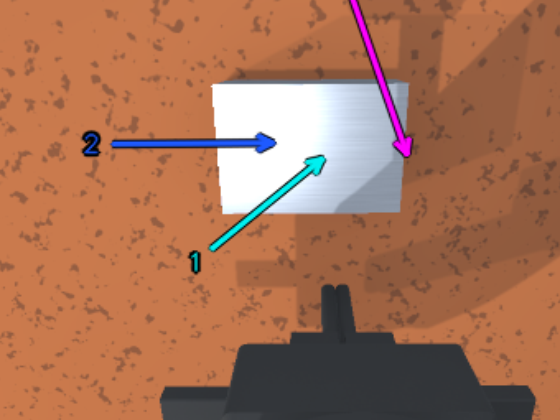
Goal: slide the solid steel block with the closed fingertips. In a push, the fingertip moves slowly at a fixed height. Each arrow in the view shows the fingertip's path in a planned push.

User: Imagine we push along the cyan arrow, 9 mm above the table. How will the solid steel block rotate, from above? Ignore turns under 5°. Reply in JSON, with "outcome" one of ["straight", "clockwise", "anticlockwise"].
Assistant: {"outcome": "straight"}
